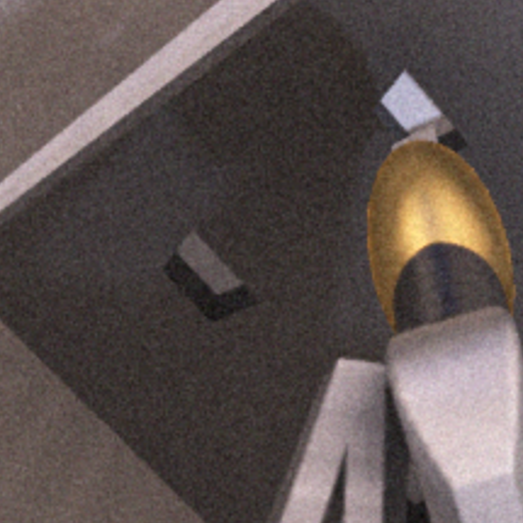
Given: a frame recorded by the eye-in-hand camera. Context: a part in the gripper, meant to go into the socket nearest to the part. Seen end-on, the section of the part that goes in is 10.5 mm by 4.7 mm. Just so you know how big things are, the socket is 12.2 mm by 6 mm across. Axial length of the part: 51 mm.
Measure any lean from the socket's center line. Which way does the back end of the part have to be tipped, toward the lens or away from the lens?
Toward the lens
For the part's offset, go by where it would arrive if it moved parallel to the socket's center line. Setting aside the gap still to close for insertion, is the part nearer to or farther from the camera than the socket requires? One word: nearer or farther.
nearer
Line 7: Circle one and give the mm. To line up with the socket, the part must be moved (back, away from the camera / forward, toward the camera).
Back, away from the camera, 1.7 mm
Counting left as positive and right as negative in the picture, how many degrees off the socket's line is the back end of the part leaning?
-3°
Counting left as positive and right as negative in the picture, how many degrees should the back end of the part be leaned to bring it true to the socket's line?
3°
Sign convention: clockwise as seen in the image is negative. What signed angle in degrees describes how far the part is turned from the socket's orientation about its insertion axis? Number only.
-24
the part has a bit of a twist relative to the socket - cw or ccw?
cw
